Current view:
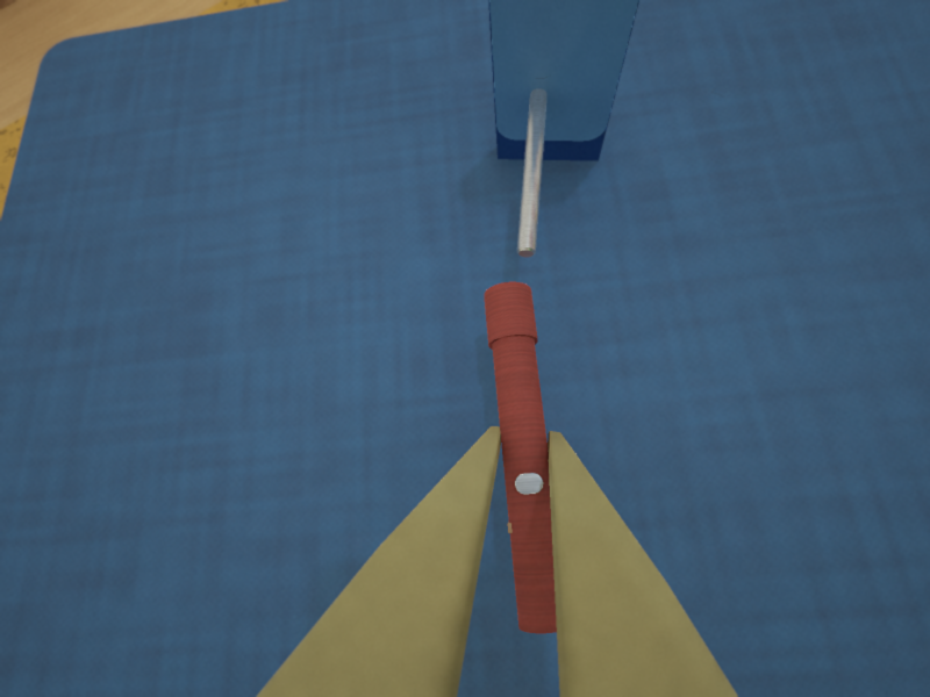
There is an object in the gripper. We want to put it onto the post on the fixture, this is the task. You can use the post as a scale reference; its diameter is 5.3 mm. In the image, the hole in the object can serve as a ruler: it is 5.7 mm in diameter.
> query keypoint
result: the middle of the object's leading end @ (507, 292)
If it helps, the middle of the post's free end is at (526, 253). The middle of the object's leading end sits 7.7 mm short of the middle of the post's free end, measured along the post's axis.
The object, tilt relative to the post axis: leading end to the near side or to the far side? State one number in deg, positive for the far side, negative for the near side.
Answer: +2.6
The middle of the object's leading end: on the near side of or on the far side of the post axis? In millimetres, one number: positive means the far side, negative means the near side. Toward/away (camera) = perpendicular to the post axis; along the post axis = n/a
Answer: +9.9
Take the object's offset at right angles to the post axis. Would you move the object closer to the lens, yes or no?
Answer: Yes
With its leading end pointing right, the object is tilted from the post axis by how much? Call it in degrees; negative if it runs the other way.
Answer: -10.4
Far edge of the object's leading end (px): (507, 302)
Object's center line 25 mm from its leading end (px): (516, 374)
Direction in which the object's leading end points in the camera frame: [-0.07, -0.94, 0.33]
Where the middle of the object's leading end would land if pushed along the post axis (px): (509, 268)
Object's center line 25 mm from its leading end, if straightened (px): (500, 375)
